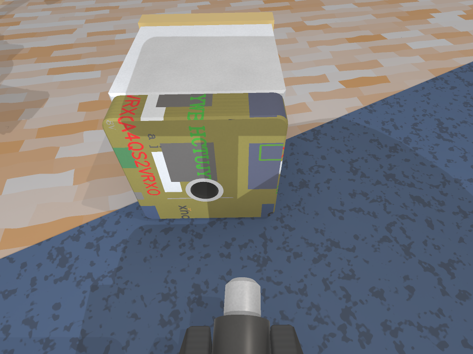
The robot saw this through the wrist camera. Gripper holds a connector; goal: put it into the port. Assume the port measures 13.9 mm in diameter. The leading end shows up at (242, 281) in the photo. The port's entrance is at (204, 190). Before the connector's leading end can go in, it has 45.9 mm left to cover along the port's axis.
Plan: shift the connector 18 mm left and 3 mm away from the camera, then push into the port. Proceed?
Not yet. Tilt the connector's tail end 2.7° right, pivoting on its leading end. Then make that move, and push it straight in.
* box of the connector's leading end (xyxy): [230, 277, 255, 285]
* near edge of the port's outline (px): (204, 181)
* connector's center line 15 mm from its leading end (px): (241, 324)
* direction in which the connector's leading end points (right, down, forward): [0.04, -0.78, 0.63]
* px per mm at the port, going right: 2.0
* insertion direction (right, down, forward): [-0.01, -0.76, 0.65]
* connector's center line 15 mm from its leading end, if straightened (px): (244, 324)
